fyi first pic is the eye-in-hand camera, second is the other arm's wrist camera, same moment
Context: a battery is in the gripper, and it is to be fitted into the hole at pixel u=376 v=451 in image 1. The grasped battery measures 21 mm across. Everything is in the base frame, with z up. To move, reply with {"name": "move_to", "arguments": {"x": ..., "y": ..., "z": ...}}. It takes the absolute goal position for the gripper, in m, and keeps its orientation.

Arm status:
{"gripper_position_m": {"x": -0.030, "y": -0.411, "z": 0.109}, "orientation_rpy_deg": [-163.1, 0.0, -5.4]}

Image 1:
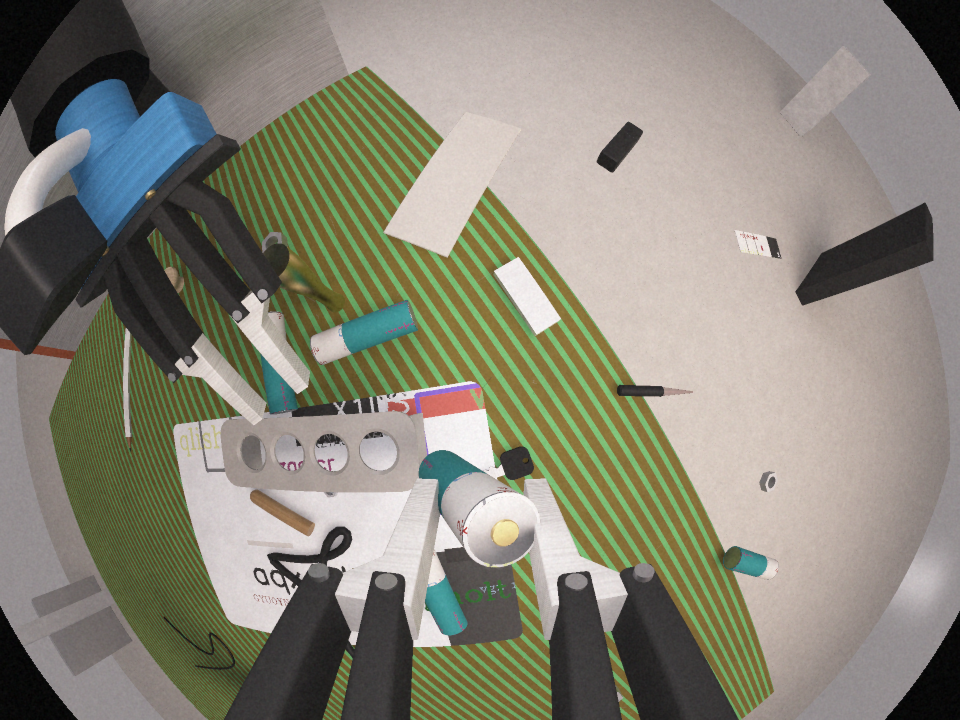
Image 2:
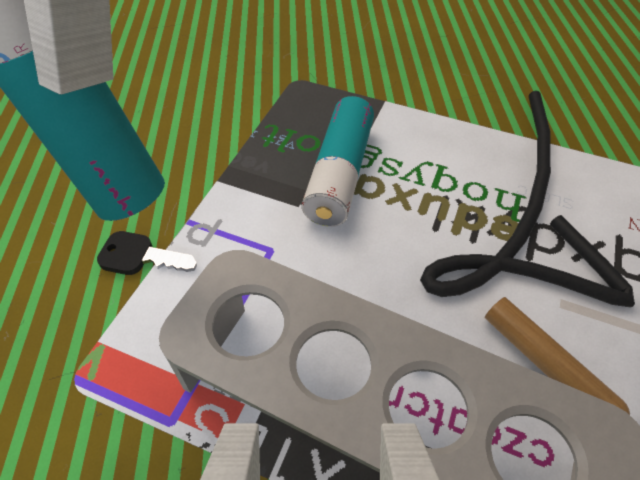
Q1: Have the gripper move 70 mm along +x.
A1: {"name": "move_to", "arguments": {"x": 0.040, "y": -0.411, "z": 0.109}}
